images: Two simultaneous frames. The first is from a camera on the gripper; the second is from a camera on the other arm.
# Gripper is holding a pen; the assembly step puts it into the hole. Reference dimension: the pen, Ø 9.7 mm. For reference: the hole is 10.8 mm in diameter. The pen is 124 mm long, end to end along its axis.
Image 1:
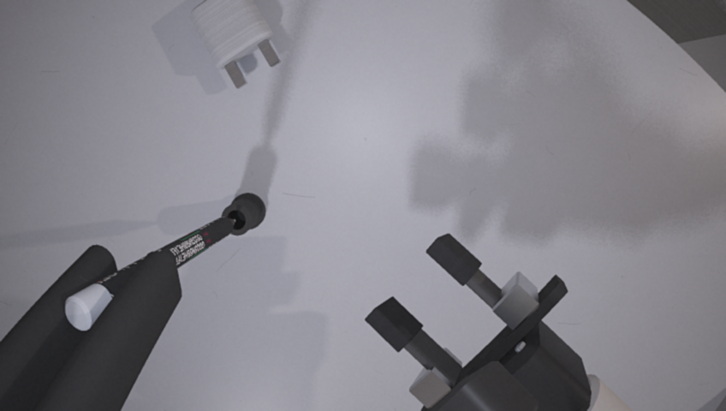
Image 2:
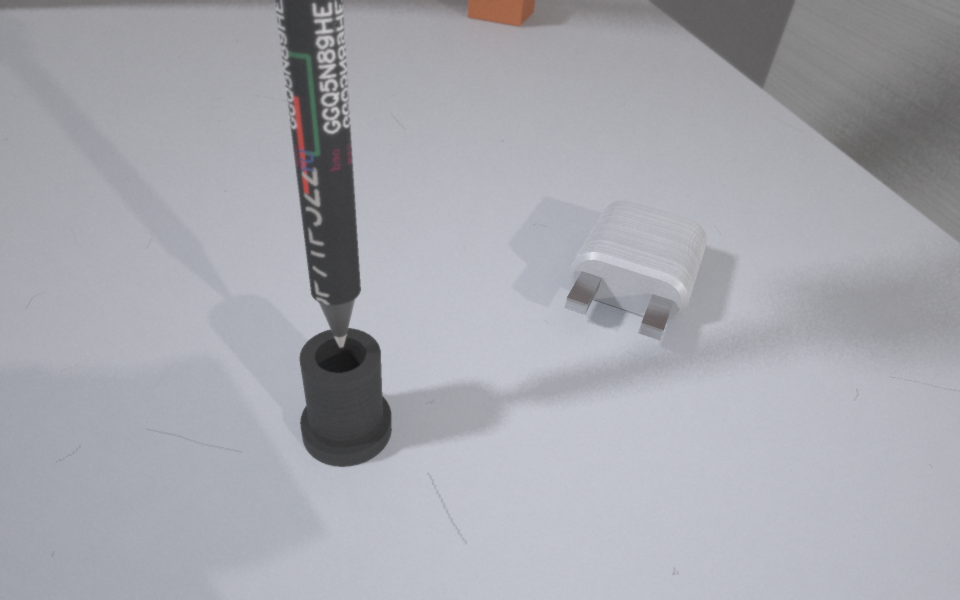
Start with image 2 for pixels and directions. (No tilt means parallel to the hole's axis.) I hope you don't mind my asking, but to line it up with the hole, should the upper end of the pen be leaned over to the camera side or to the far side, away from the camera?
Camera side

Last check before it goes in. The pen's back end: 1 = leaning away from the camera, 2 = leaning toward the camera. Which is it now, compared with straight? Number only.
1
